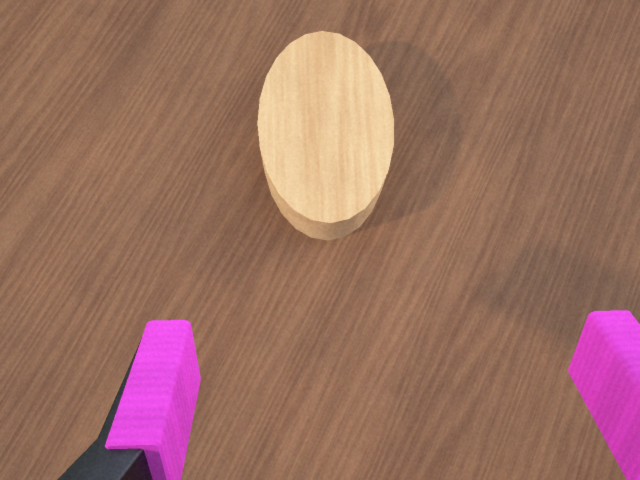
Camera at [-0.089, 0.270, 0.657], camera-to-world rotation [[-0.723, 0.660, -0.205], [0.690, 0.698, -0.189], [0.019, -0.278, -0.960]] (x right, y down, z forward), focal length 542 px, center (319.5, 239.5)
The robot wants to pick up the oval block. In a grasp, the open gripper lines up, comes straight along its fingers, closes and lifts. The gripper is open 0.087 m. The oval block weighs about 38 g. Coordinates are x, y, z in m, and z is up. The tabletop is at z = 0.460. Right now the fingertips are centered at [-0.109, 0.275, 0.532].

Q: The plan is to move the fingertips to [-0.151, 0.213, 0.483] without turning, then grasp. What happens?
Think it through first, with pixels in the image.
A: Open fingertips: [201, 150] and [447, 147]
Their height above the table: 0.023 m
Way in: clear.
The fingers overlap it by 0.008 m from their tips.
Width at the pads: 0.045 m
Once gripped, the pads press on it about 20° from head-on.
Weight: about 38 g
Center of mass: [325, 135]
The pads can hold that.
Answer: It's held firmly, and lifts cleanly.
